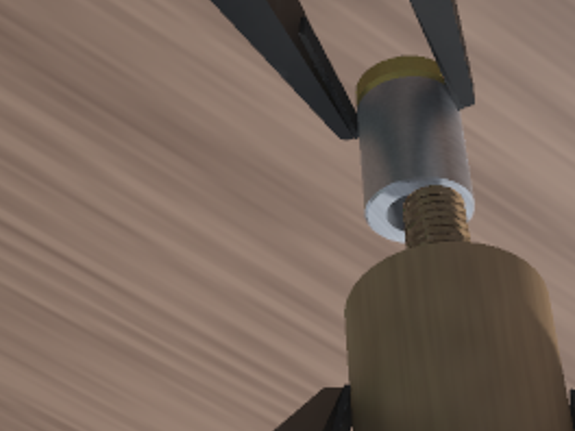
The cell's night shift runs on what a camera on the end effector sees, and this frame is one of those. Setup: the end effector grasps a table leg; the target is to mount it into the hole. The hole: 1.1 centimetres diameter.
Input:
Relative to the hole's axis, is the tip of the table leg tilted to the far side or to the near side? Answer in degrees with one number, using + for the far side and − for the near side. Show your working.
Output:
If it were straight, the table leg would be seen about 54° from end-on
It's seen about 45° from end-on
Its rear end leans 54 - 45 = 9° to the near side, so its tip points to the far side
Answer: 9
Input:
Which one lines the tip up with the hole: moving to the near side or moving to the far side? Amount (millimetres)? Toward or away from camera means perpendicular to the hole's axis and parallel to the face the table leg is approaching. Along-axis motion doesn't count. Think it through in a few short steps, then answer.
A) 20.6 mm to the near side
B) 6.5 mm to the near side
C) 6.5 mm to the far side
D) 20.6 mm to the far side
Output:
Tip at (433, 206), hole at (420, 213)
Gap along the axis ≈ 3.6 mm
Pushed straight in, it lands at (431, 187)
Its miss has a component of 24.1 px to the near side
Scale that way ≈ 3.73 px/mm
Offset = 24.1 / 3.73 = 6.5 mm
Answer: C
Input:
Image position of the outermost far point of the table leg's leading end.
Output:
(436, 227)
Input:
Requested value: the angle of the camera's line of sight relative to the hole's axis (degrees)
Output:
54
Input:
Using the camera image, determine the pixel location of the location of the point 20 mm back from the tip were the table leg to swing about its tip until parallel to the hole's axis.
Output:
(448, 320)
